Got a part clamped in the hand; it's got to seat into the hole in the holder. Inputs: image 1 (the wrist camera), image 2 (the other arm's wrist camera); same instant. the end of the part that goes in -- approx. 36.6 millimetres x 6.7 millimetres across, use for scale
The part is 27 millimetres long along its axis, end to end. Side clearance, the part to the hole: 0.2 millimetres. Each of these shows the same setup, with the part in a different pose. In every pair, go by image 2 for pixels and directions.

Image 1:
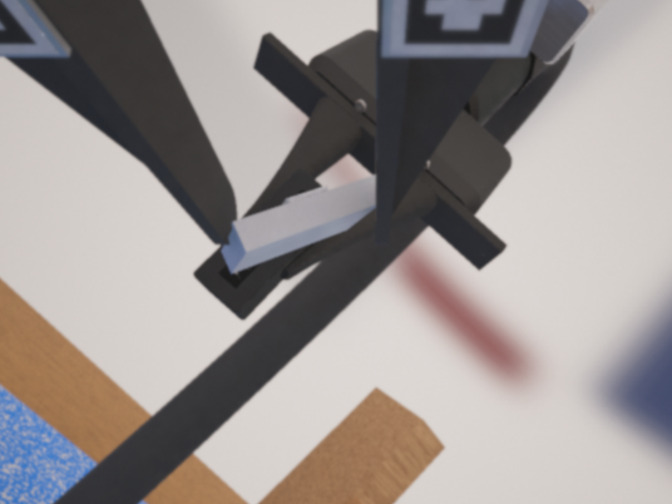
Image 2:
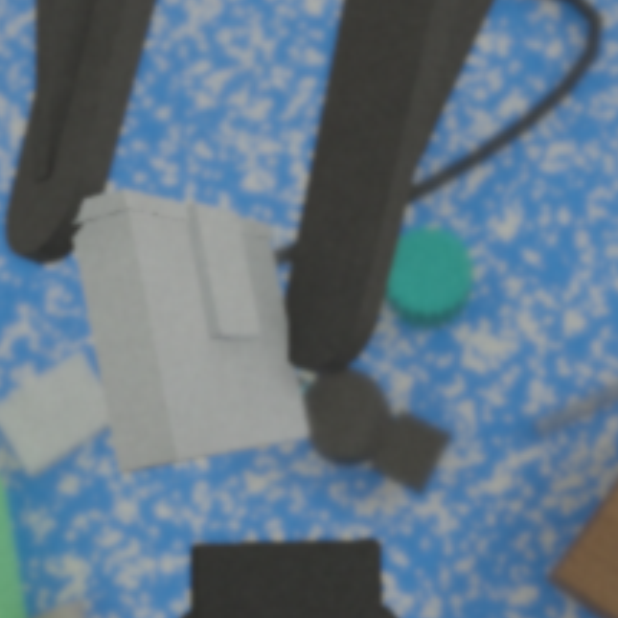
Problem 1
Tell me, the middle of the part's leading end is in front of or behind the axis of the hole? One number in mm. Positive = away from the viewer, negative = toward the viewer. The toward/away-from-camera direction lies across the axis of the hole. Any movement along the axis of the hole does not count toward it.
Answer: 0

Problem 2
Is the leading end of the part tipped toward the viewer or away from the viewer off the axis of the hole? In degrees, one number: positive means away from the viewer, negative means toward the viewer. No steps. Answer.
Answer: 9
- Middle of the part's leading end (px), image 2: [225, 453]
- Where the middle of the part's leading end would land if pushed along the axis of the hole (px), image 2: [226, 560]
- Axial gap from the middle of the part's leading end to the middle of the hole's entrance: 12 mm

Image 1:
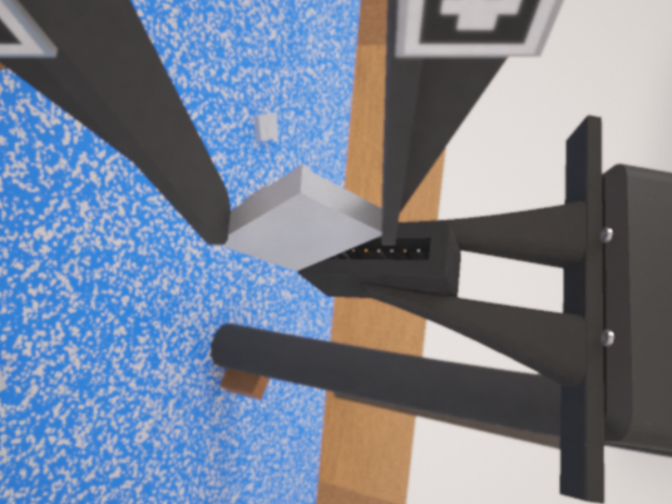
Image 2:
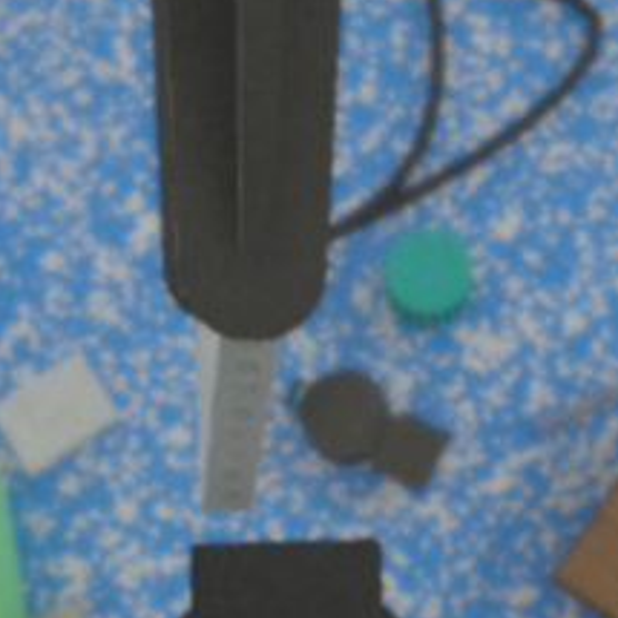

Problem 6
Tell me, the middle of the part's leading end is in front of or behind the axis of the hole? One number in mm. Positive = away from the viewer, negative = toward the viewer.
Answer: 4

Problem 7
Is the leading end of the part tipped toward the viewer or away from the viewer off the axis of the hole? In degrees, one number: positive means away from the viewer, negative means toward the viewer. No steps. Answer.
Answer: -27
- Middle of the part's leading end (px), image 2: [238, 425]
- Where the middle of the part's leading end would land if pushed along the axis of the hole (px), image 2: [241, 563]
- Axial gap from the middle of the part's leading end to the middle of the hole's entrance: 16 mm

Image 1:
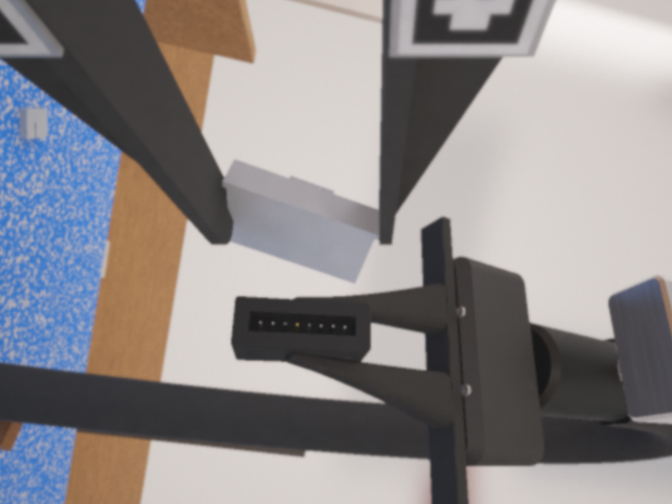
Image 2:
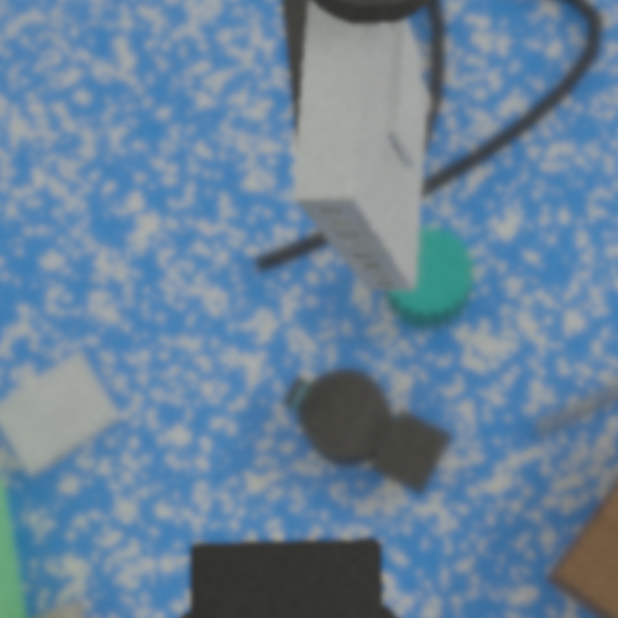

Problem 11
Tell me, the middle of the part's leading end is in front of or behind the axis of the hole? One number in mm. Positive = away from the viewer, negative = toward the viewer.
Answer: 5

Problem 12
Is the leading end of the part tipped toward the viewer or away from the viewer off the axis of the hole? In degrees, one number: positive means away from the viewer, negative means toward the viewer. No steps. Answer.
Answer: 2
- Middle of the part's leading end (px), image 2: [360, 250]
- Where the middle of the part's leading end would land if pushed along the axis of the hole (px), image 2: [371, 560]
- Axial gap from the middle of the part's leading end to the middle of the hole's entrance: 37 mm
